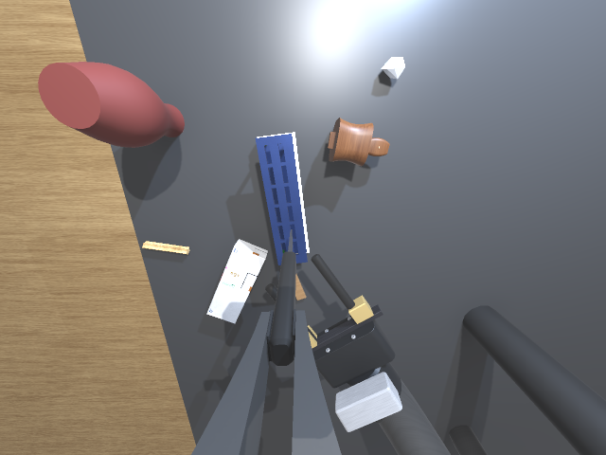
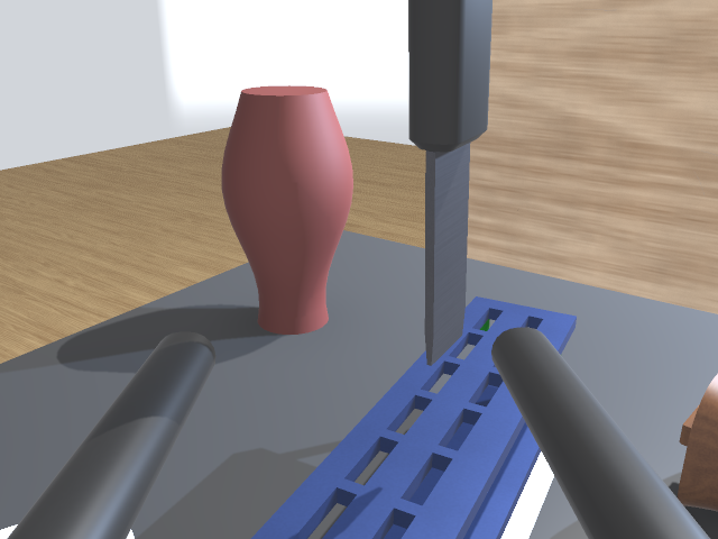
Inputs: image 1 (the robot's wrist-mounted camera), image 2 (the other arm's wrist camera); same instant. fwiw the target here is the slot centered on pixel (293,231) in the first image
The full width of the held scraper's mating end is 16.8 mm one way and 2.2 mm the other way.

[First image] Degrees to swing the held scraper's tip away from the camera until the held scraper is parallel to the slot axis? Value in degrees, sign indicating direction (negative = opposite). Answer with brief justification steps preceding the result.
If it were straight, the held scraper would be seen about 22° from end-on
It's seen about 25° from end-on
Its tail end leans 25 - 22 = 3° away from the camera, so its tip points towards the camera
Answer: 3
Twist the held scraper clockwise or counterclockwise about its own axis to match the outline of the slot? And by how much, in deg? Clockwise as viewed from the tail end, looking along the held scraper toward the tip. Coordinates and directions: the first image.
5° counterclockwise
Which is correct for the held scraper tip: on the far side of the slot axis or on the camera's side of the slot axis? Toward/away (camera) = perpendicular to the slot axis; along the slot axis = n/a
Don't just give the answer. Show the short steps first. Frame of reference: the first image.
The first image: tip at [291, 235], slot at [293, 231]
The second image: tip at [445, 349], slot at [427, 477]
Let g be the gap along the axis, d the offset away from the first image's camera, and s the offset to the right in the first image
s ≈ -1.4 mm
In the first image it looks 4.9 mm out along the axis: 0.36 g + 0.93 d + 0.01 s = 4.9
In the second image it looks 29.9 mm out along the axis: 0.79 g - 0.52 d - 0.34 s = 29.9
Solving: g = 32.5 mm, d = -7.3 mm
Answer: camera's side
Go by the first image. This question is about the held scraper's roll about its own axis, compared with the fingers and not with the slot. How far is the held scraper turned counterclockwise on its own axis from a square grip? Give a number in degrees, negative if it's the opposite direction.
0
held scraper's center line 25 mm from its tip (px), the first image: [290, 246]
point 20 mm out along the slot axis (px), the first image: [292, 237]
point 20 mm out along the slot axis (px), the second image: [430, 409]
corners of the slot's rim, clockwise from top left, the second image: [432, 452], [452, 458], [422, 505], [400, 498]
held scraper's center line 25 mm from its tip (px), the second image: [447, 254]
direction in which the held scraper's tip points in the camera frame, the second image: [0.03, 0.92, 0.40]
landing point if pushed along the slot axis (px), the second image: [439, 461]
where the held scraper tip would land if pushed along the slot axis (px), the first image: [292, 226]
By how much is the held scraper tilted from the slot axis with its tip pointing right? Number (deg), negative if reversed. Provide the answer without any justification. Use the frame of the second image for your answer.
2
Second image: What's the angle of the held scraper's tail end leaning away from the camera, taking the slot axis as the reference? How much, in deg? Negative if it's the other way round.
-3
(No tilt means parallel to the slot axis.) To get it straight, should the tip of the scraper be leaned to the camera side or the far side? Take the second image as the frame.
Lean it 3° to the camera side.
